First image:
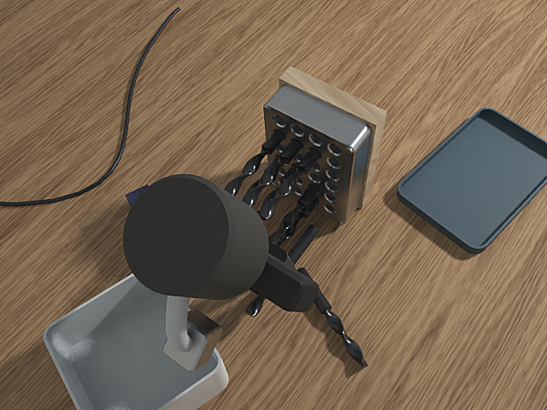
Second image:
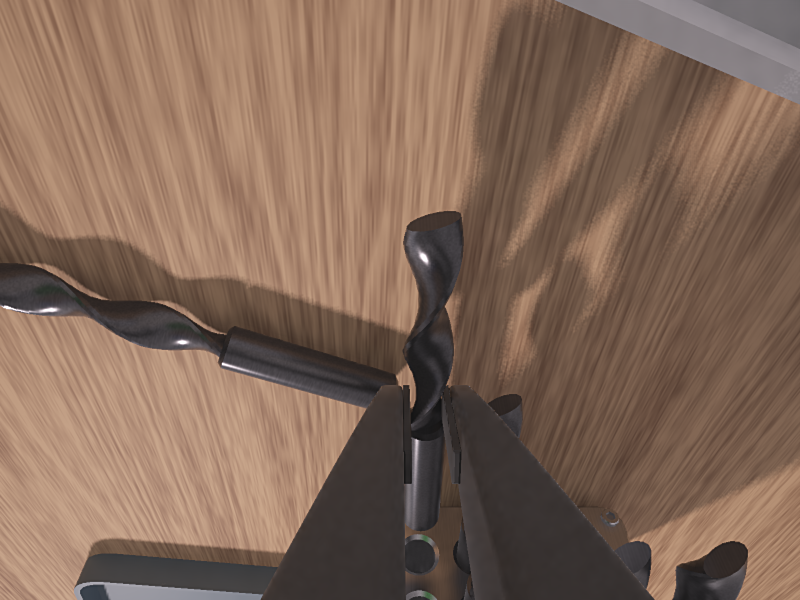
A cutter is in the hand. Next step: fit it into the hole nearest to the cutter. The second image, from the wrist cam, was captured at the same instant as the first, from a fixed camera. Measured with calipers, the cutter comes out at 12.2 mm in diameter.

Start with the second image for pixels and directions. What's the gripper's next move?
It's lined up and straight, so slide it straight in.
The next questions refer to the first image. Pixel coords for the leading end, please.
[315, 227]
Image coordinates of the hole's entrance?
[329, 208]
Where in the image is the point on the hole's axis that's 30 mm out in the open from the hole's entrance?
[313, 229]
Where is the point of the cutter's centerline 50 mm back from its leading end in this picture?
[287, 264]
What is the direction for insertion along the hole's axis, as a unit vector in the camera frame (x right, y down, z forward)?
[0.58, -0.70, 0.42]
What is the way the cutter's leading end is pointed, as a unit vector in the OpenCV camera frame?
[0.58, -0.70, 0.42]
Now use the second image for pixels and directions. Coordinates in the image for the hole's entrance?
[418, 554]
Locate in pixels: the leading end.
[420, 515]
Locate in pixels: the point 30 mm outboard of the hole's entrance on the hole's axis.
[420, 511]
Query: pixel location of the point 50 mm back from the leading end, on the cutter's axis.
[424, 420]
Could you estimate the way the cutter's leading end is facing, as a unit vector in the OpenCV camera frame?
[0.00, 0.76, 0.65]
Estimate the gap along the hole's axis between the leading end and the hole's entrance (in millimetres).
27.6 mm
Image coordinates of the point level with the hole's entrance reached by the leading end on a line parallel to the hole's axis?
[418, 554]
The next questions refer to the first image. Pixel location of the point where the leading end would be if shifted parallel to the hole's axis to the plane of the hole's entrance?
[329, 208]
